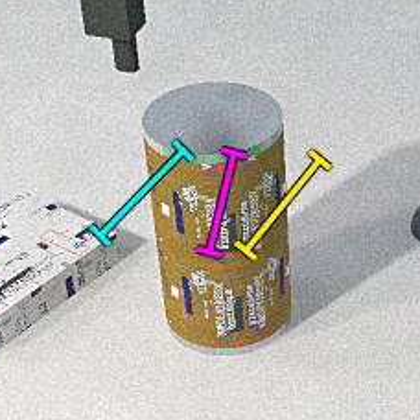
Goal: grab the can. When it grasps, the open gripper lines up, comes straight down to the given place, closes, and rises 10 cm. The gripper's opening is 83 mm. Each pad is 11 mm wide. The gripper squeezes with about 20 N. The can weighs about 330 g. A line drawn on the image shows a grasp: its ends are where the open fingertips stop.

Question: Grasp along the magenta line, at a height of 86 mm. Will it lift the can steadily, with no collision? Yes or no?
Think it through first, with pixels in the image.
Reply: Open fingertips: (209, 252) and (234, 153)
Way in: a finger hits the can at (226, 85).
Answer: No
